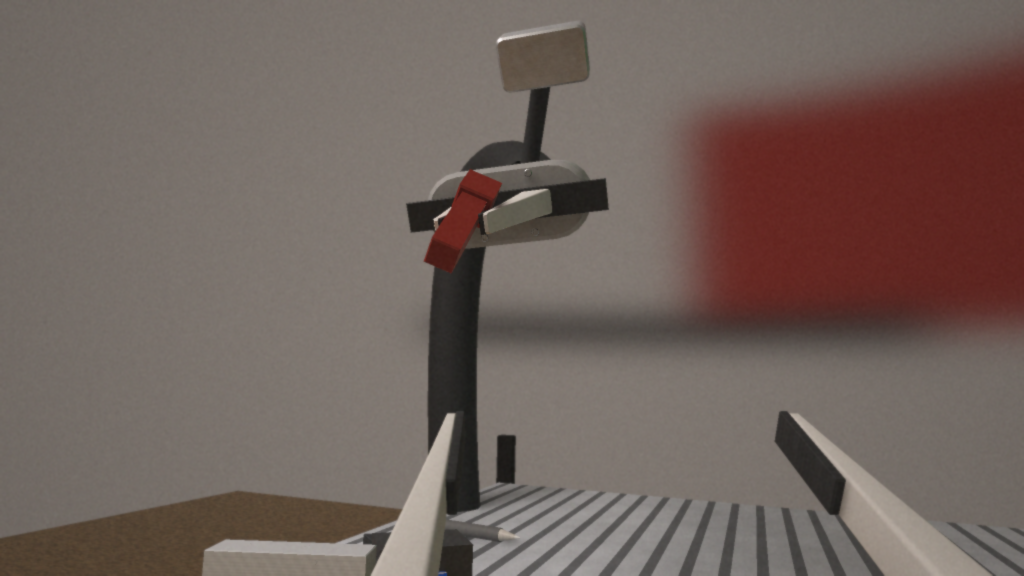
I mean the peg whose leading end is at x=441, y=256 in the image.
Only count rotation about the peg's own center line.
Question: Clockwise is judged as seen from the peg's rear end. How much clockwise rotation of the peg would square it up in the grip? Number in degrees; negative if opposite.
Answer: 31

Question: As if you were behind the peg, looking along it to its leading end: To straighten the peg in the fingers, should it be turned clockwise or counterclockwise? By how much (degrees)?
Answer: 31 degrees clockwise

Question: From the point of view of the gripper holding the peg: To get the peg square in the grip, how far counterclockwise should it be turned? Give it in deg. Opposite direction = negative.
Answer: -31
